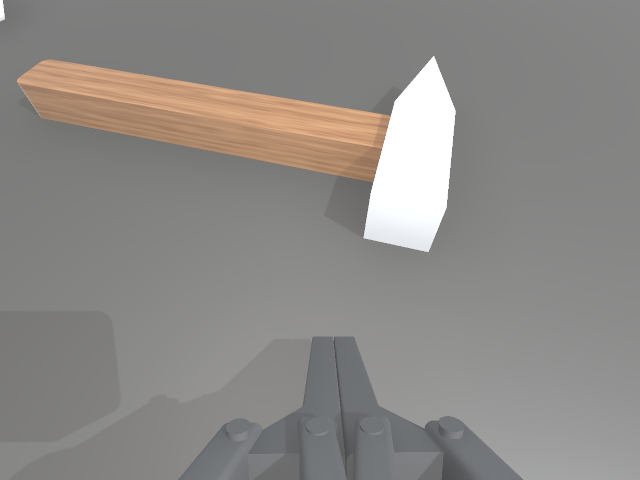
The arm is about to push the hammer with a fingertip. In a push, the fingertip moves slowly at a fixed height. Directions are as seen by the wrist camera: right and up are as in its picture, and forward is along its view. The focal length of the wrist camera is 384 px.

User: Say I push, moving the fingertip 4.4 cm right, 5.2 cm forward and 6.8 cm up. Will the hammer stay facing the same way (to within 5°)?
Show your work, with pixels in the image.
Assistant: The push goes from [333, 371] to [428, 178].
In the image, it goes mostly up.
The center of mass is at [389, 149].
The push's line passes right of the center of mass.
Pushing up, right of the center of mass, turns it counterclockwise.
Answer: No

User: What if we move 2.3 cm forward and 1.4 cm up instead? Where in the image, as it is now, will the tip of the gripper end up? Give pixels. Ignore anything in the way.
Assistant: [331, 311]
